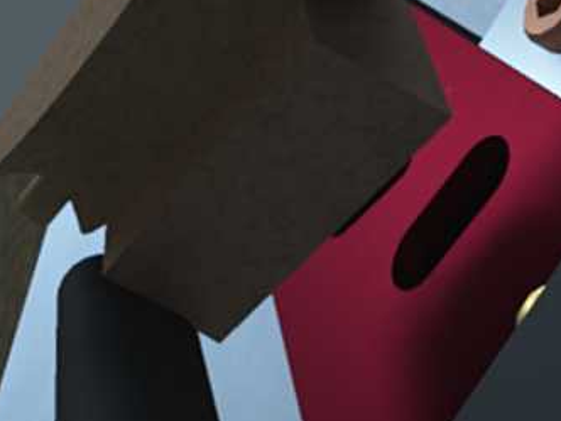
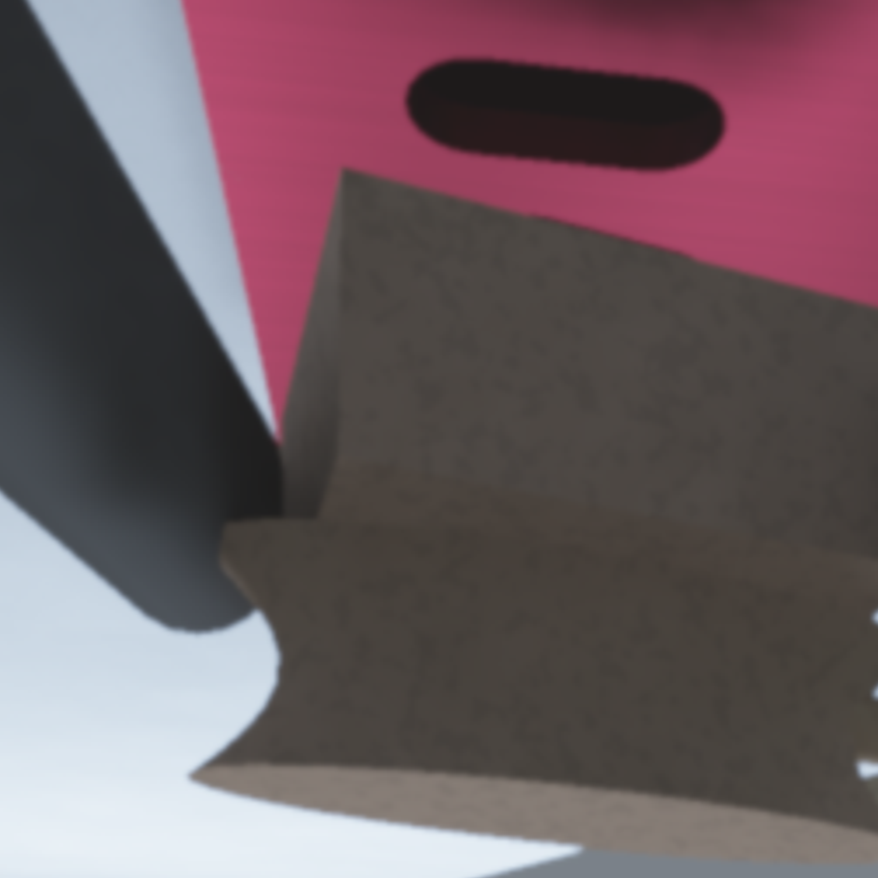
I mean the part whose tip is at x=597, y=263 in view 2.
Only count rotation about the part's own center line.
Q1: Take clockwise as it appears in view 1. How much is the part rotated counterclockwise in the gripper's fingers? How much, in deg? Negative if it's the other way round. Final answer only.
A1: -19

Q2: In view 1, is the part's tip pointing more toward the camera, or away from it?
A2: away

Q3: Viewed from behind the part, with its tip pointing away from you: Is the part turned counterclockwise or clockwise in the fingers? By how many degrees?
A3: clockwise, 19°

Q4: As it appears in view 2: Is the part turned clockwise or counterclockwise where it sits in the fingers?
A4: clockwise

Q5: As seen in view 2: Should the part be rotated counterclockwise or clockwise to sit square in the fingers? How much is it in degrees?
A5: counterclockwise, 19°
